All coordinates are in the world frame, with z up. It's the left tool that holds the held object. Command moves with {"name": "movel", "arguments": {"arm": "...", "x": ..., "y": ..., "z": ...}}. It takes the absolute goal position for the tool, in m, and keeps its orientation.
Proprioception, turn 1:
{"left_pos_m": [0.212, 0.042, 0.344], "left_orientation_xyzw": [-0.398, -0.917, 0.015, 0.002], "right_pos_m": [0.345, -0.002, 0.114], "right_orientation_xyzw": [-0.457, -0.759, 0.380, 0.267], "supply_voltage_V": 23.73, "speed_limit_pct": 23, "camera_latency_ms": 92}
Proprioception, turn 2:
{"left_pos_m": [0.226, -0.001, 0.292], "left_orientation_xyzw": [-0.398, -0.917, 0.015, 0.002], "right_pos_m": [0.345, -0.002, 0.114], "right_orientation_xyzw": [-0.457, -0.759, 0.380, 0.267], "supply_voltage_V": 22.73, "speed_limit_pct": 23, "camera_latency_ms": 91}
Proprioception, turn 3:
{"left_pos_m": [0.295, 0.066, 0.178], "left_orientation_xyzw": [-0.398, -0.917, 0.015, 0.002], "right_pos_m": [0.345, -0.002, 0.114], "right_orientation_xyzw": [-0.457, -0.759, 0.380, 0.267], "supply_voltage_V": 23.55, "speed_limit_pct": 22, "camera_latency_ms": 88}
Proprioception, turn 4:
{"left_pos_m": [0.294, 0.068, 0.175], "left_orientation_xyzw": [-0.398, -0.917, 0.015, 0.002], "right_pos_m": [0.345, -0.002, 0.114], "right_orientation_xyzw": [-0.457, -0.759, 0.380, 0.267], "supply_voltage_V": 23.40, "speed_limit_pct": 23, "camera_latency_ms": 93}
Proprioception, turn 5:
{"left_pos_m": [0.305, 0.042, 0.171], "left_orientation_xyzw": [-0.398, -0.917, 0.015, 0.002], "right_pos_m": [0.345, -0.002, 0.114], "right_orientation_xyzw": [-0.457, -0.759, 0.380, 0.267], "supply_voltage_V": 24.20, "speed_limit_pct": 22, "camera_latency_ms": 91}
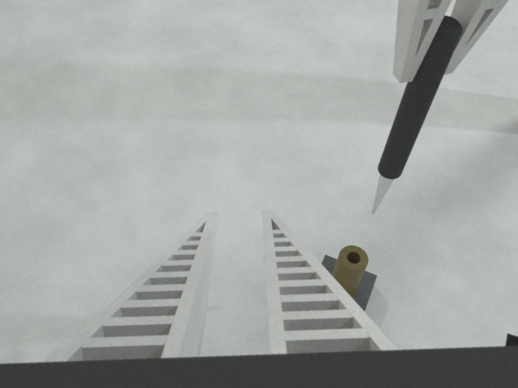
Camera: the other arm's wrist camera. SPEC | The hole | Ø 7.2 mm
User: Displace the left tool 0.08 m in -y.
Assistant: {"name": "movel", "arguments": {"arm": "left", "x": 0.305, "y": -0.038, "z": 0.171}}

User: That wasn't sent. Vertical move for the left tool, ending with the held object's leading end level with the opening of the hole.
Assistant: {"name": "movel", "arguments": {"arm": "left", "x": 0.305, "y": 0.042, "z": 0.129}}

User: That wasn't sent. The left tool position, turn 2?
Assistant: [0.226, -0.001, 0.292]
